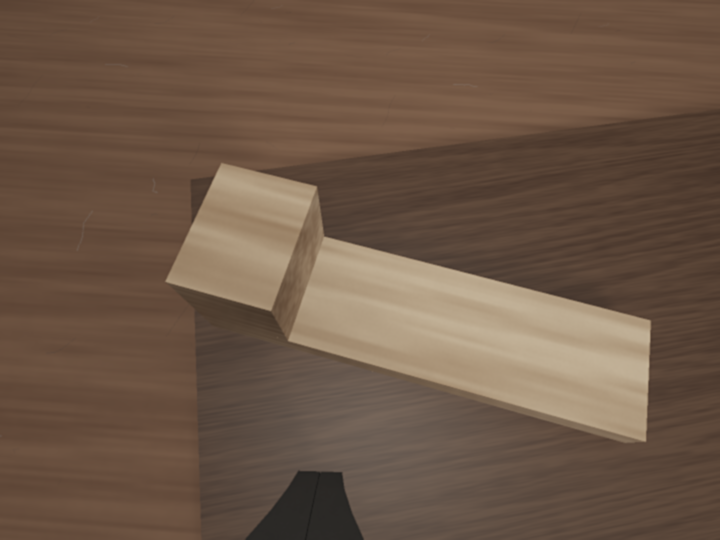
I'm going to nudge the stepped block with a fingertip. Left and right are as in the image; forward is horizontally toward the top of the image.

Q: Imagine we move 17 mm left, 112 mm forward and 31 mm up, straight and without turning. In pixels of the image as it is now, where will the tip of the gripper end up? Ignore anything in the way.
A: (270, 99)

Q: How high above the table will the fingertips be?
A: 40 mm

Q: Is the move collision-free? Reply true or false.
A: false
